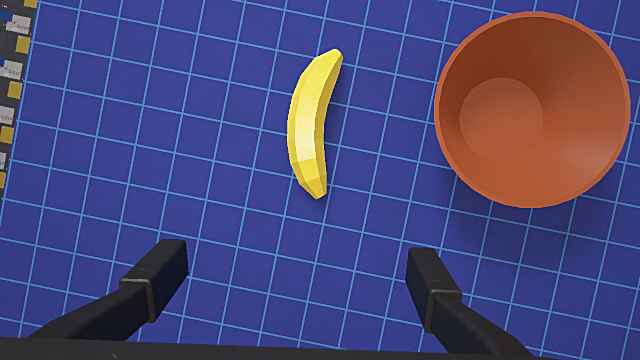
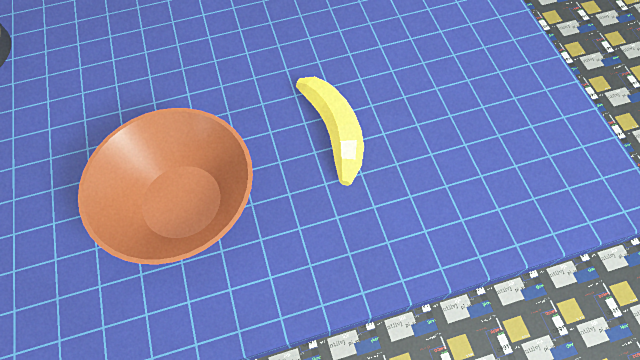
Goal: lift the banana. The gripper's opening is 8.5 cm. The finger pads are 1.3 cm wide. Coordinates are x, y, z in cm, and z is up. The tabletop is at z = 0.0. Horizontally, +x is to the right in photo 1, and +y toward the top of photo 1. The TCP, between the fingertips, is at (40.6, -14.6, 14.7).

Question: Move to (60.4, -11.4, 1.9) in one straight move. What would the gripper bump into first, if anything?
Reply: The bowl
